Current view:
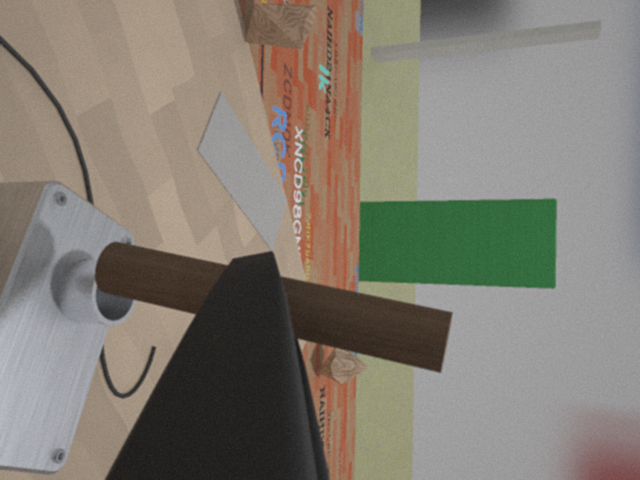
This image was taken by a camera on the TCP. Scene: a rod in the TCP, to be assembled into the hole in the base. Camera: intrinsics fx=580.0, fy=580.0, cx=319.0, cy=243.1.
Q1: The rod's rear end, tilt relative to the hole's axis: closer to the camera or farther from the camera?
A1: farther
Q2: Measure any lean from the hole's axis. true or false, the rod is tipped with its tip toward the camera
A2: true
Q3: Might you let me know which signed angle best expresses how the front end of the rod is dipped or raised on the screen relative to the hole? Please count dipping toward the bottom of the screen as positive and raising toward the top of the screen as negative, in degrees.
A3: -9°
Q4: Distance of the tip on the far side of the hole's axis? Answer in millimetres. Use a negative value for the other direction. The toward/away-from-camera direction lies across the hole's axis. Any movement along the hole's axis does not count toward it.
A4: -14.2
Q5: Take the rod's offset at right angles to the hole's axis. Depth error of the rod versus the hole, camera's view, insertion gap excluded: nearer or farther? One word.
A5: nearer
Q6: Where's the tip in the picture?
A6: [111, 267]
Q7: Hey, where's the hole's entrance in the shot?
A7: [116, 292]
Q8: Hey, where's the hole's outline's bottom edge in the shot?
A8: [113, 320]
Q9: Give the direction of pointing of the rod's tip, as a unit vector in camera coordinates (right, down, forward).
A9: [-0.95, -0.18, 0.26]
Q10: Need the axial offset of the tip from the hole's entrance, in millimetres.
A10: 10.3 mm
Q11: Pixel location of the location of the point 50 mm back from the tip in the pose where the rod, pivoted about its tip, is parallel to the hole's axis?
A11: [273, 272]
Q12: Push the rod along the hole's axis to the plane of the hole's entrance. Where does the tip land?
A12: [83, 266]
